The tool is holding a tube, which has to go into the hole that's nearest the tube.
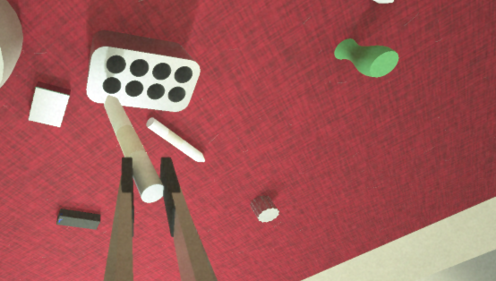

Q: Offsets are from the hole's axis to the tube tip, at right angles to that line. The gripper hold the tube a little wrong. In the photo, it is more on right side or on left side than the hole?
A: Left side
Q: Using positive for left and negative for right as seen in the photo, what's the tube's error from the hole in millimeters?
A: +3.7 mm
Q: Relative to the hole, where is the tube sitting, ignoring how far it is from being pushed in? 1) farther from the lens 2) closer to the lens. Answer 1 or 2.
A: 1
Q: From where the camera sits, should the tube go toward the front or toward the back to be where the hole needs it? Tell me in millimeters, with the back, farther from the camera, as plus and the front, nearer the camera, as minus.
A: -3.9 mm
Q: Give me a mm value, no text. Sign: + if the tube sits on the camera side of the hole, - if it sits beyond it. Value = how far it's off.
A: -3.9
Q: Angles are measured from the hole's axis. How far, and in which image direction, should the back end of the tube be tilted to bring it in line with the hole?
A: 11° to the left
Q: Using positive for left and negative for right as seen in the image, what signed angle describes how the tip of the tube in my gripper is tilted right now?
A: 11°
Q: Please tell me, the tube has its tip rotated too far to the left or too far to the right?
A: Too far to the left.
